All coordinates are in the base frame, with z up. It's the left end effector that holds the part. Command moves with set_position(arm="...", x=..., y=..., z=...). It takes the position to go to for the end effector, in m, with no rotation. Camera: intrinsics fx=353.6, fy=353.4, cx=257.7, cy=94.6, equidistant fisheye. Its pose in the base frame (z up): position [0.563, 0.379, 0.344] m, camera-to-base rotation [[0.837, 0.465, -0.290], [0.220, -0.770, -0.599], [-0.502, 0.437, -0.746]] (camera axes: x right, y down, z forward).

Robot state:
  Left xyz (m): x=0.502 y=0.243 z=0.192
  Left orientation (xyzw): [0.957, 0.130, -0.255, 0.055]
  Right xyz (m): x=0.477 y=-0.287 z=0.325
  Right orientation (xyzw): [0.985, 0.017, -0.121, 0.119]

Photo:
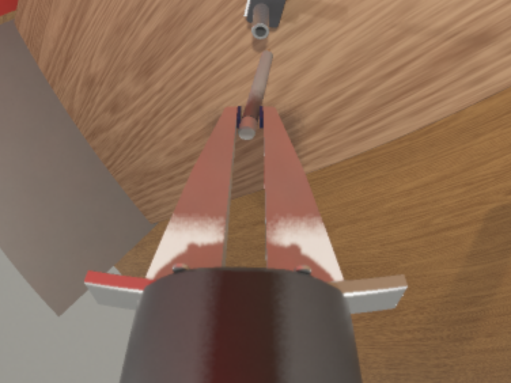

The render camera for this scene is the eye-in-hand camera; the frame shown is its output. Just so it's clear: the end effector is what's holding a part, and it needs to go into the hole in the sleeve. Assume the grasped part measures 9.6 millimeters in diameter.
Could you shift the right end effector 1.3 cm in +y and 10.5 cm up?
set_position(arm="right", x=0.477, y=-0.274, z=0.430)

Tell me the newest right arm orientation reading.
[0.985, 0.017, -0.121, 0.119]
